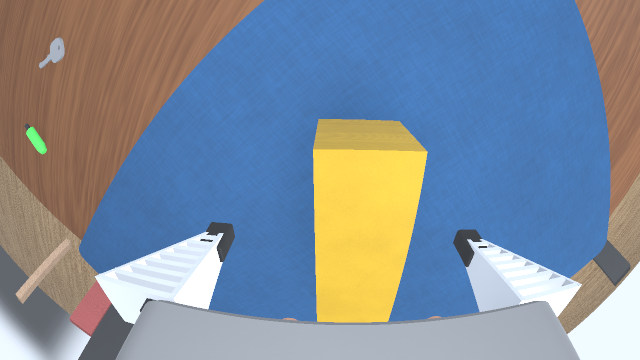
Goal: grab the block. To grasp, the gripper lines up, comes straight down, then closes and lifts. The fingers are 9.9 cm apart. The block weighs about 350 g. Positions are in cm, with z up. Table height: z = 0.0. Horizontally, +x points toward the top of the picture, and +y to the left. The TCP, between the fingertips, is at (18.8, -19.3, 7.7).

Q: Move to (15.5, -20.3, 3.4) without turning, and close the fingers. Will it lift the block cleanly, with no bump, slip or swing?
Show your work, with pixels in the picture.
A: Open fingertips: (279, 231) and (432, 234)
Their height above the table: 3.4 cm
Way in: clear.
The fingers overlap it by 2.2 cm from their tips.
Width at the pads: 5.1 cm
Once gripped, the pads press on it head-on.
Weight: about 350 g
Center of mass: (357, 232), 0.5 cm horizontally from the middle of where it's gripped
The pads can hold that.
Answer: Yes

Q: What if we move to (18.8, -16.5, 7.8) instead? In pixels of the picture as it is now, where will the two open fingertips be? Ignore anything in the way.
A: (178, 227) and (397, 240)

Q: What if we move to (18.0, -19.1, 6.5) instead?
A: (240, 229) and (438, 234)
